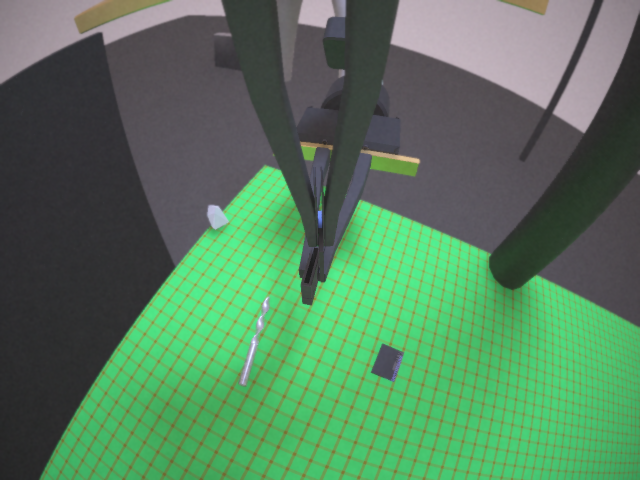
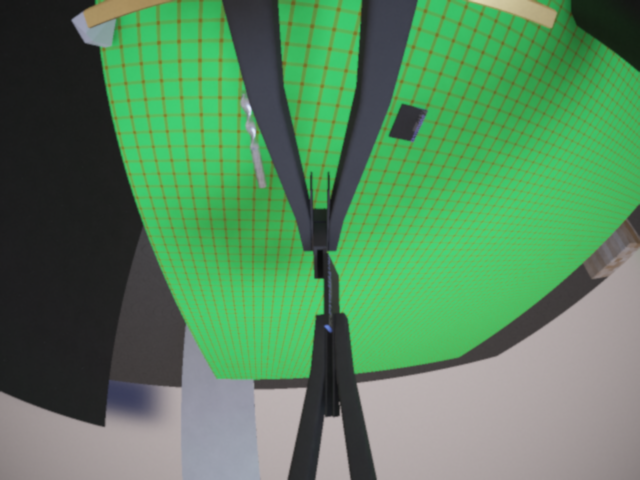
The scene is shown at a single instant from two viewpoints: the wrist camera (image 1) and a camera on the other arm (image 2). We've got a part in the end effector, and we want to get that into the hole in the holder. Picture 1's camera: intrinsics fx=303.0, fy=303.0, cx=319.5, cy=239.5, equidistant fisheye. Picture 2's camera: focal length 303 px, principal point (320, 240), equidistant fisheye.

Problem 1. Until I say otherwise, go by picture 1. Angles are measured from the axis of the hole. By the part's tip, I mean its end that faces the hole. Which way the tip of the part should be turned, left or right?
It should be turned to the left.

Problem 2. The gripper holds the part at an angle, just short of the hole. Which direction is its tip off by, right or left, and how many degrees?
Right, 2 degrees

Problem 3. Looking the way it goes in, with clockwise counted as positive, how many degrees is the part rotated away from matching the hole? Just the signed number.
-14

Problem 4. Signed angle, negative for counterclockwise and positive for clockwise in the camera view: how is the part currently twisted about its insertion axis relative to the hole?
-14°

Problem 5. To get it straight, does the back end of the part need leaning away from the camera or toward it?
Away from the camera

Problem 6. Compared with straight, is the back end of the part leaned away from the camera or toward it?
Toward the camera

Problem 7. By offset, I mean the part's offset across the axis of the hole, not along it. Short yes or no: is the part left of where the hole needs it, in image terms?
No
